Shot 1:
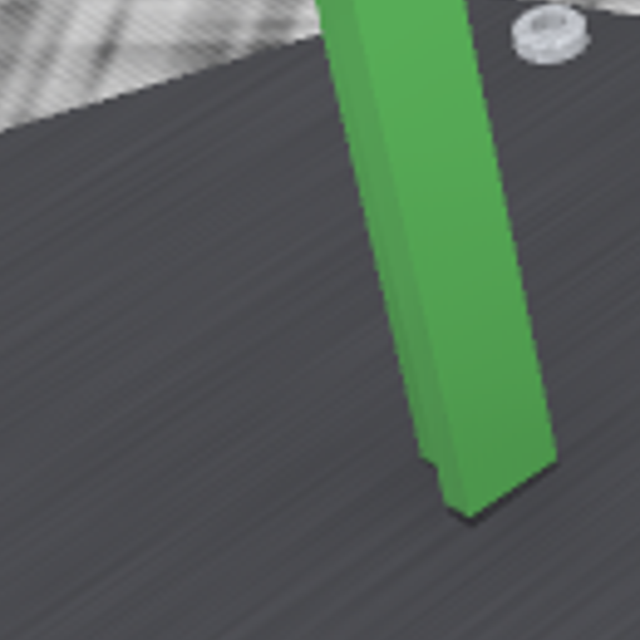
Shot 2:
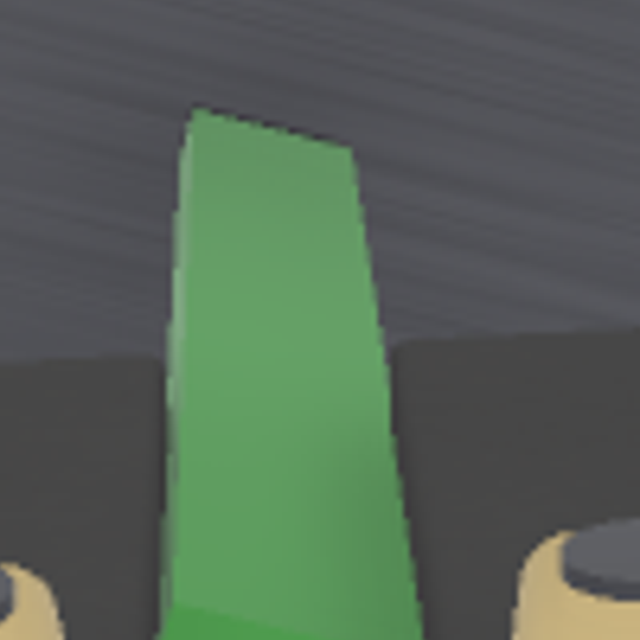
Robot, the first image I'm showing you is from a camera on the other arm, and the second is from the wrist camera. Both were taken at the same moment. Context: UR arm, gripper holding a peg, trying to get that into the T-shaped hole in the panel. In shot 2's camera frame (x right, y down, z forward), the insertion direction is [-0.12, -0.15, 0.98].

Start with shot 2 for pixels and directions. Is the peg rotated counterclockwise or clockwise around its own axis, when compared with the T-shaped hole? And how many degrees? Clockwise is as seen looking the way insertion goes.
0 deg
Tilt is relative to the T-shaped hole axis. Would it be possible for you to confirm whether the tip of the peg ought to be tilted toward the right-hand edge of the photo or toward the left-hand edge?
It ought to be tilted toward the left-hand edge.
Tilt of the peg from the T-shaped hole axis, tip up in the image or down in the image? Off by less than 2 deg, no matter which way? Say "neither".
up
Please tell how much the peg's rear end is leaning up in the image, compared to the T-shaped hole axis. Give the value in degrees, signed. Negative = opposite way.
-3
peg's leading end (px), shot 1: (475, 466)
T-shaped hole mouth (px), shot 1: (476, 472)
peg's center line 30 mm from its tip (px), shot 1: (380, 43)
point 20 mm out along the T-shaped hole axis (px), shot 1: (419, 215)
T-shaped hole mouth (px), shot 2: (251, 203)
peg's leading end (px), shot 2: (251, 205)
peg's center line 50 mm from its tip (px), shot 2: (263, 584)
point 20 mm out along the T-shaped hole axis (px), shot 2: (287, 294)
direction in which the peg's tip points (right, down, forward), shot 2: [-0.06, -0.20, 0.98]
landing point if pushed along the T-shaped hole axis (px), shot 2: (251, 203)
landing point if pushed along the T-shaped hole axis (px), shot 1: (476, 471)
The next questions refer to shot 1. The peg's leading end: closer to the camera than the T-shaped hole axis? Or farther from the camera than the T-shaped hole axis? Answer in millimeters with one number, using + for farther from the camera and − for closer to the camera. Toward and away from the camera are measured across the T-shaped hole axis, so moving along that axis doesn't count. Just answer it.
0
